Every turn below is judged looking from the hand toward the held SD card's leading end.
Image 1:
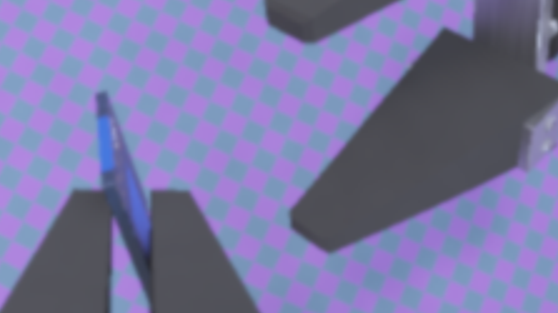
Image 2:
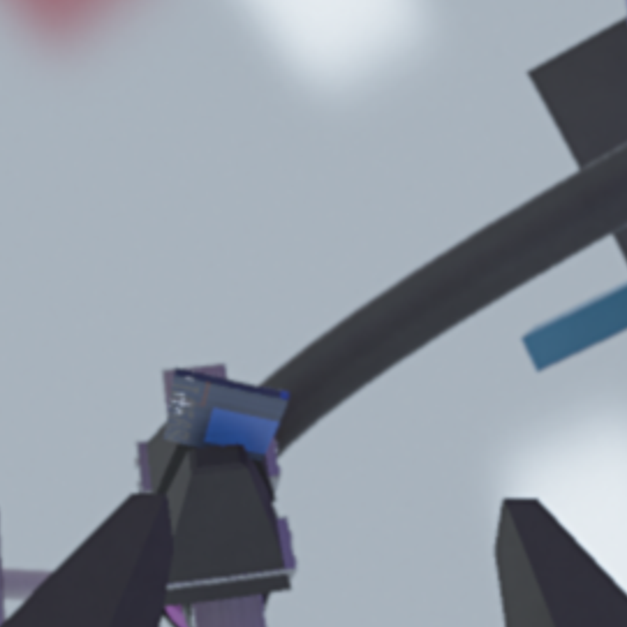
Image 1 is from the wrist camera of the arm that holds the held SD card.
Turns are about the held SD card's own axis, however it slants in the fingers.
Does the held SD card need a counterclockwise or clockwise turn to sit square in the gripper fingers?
Clockwise

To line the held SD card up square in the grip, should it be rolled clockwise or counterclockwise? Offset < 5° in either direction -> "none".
Clockwise
